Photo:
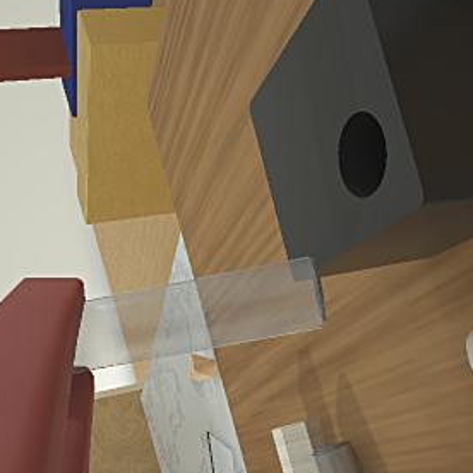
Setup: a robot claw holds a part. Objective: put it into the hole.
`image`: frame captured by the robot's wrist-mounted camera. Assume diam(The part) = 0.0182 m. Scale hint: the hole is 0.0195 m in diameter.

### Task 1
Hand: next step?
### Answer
Swing the part's tail end 3° up in the image and 22° toward the camera, pivoting on its tip. Shift the part 30.6 mm up in the image and 8.7 mm toward the camera. Then slide it straight in.
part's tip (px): (318, 291)
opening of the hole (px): (360, 155)
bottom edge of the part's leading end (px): (324, 323)
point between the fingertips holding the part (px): (61, 334)
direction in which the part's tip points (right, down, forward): [0.98, -0.18, -0.11]
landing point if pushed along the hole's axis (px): (354, 285)
